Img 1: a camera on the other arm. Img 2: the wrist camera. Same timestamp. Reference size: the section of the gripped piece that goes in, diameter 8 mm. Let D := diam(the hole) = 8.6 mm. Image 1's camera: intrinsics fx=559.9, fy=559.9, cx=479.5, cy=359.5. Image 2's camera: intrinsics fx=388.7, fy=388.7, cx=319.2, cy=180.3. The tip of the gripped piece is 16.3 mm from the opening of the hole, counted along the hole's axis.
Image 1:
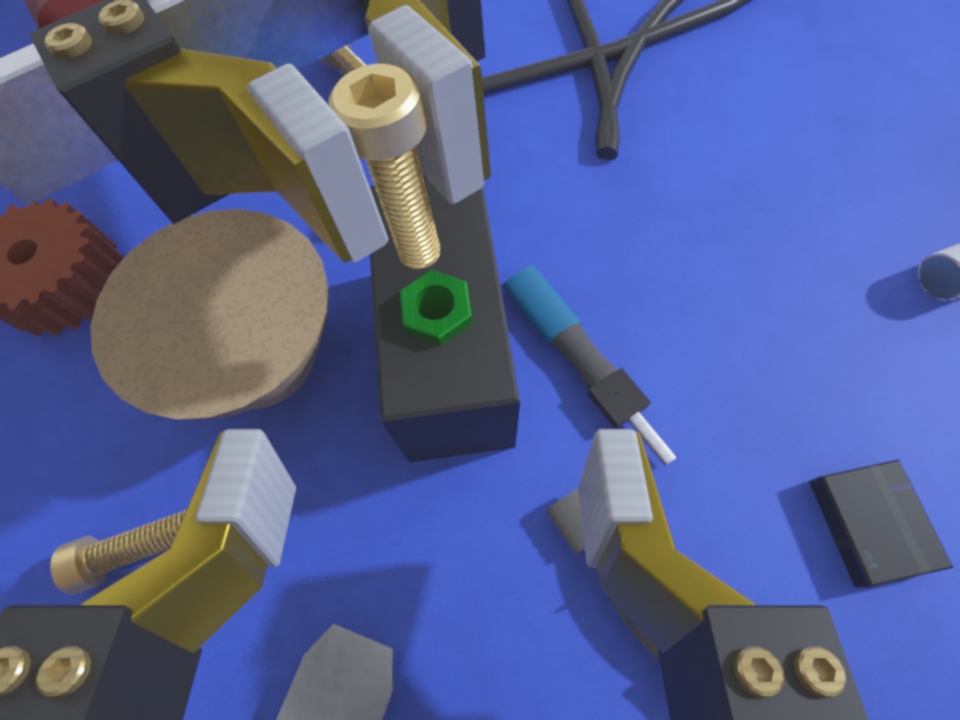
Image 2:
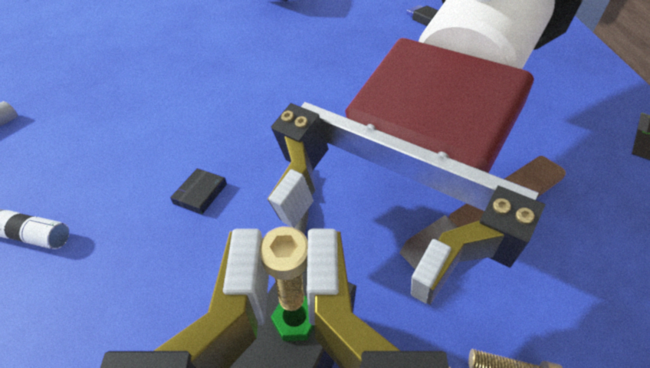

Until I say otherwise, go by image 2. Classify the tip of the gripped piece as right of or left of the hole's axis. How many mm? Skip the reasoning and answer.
0 mm
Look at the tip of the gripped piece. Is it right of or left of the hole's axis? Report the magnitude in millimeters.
0 mm
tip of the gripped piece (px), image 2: [291, 299]
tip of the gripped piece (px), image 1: [419, 252]
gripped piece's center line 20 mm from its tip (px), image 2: [287, 272]
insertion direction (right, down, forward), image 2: [0.00, 0.68, 0.73]
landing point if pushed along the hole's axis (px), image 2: [294, 320]
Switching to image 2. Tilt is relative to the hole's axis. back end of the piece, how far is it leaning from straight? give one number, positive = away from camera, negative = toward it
-5°
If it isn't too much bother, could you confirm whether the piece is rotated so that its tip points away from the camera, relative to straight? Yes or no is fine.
Yes
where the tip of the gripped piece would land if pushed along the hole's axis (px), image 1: [429, 295]
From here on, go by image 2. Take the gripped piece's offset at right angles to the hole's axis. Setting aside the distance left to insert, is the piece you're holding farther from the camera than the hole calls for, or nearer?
Nearer
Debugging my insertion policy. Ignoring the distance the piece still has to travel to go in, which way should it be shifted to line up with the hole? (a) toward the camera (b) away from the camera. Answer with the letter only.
b
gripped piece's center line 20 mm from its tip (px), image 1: [396, 174]
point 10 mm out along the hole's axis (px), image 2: [293, 302]
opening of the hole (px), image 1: [434, 302]
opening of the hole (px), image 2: [294, 315]
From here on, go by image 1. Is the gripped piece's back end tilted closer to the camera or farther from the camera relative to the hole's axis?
farther
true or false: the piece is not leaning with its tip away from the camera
true
